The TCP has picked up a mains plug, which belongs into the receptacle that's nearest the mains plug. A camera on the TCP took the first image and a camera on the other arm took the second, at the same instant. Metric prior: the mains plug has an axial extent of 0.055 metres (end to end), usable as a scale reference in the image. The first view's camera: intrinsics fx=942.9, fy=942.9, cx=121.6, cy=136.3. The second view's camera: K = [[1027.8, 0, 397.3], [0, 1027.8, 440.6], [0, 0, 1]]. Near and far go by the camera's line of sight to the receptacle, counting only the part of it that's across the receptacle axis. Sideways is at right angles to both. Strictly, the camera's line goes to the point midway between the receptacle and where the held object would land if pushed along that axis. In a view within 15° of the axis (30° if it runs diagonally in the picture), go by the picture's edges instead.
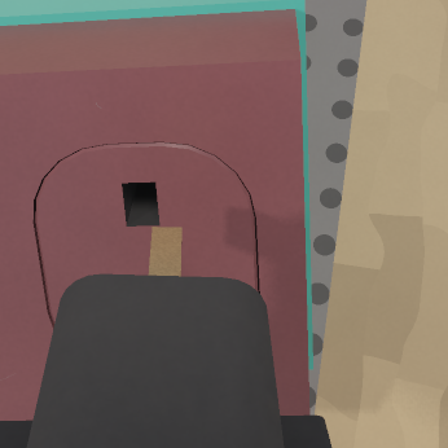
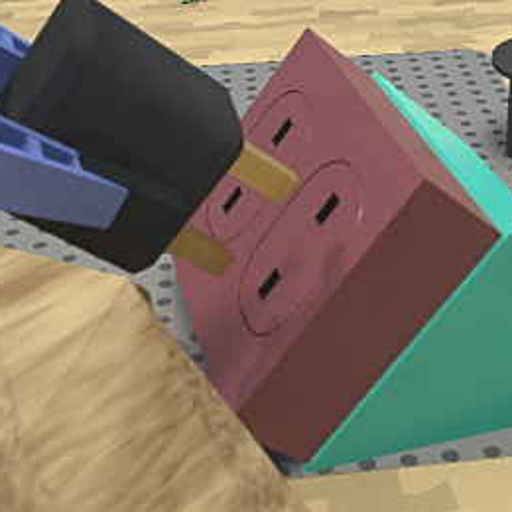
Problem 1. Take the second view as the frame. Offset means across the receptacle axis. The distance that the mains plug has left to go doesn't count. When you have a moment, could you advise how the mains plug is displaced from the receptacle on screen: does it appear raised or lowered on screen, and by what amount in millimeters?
Lowered, 0.8 mm
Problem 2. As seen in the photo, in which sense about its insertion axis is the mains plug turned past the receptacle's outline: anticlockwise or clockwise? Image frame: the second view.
clockwise
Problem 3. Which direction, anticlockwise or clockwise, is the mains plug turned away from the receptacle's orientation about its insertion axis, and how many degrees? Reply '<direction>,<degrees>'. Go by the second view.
clockwise,5
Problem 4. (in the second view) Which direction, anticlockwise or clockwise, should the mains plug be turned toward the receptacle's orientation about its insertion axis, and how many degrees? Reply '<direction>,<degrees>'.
anticlockwise,5
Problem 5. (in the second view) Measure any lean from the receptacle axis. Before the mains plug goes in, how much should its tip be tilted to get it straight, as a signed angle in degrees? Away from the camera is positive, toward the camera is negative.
-4°
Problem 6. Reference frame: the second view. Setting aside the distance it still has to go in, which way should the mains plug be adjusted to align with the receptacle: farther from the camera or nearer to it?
Farther
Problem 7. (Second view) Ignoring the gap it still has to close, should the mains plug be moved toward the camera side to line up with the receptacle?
No
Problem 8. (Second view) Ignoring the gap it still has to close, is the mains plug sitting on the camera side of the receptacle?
Yes
